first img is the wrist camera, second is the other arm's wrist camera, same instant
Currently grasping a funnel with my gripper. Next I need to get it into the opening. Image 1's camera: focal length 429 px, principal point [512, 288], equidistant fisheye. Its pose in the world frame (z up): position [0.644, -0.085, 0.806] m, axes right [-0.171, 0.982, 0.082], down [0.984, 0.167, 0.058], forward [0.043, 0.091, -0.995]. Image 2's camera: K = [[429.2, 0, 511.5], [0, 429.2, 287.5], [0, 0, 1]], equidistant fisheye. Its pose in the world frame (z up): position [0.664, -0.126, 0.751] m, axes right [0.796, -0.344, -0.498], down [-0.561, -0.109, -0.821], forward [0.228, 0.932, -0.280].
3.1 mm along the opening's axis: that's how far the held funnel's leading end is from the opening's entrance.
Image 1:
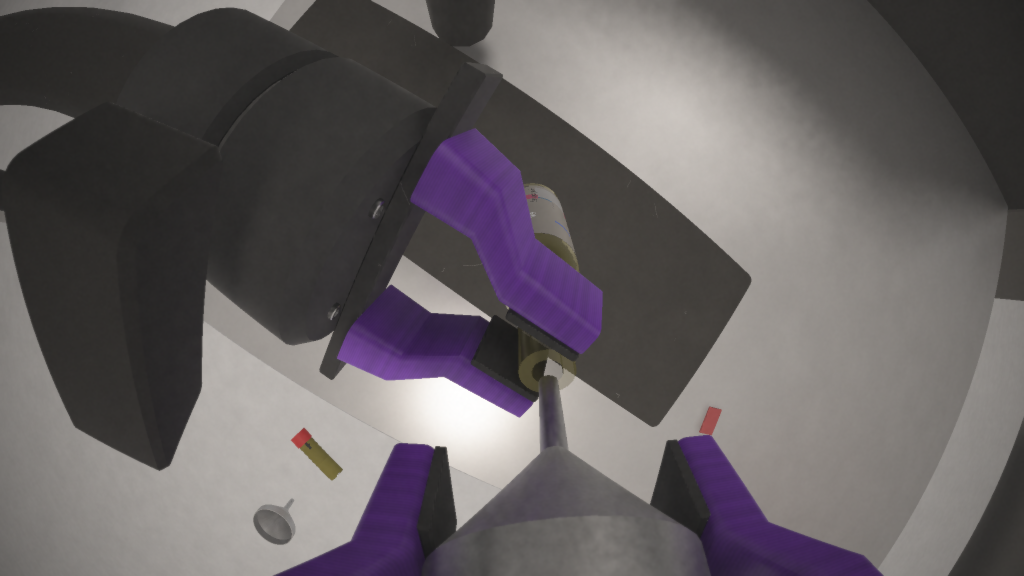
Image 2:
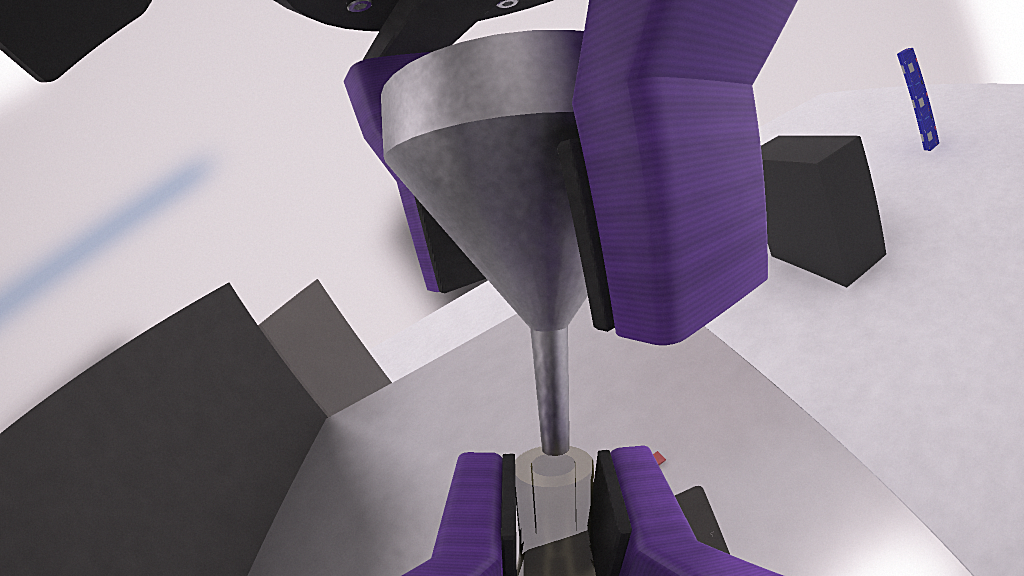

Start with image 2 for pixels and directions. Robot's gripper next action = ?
It's lined up and straight, so push it straight in.
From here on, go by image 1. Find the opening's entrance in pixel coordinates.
[547, 372]
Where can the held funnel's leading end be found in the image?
[548, 382]
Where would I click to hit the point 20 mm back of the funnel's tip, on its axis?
[553, 443]
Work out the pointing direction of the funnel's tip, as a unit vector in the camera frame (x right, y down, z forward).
[0.01, -0.50, 0.86]
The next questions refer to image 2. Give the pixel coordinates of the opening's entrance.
[553, 464]
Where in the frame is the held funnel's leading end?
[555, 448]
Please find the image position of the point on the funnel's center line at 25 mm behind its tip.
[548, 316]
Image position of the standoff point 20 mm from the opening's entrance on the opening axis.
[547, 363]
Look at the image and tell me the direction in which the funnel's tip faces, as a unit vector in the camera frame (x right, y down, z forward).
[0.08, 0.99, 0.14]
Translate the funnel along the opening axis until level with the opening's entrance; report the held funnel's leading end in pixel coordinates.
[556, 462]
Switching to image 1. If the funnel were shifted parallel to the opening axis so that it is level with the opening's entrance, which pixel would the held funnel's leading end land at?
[547, 374]
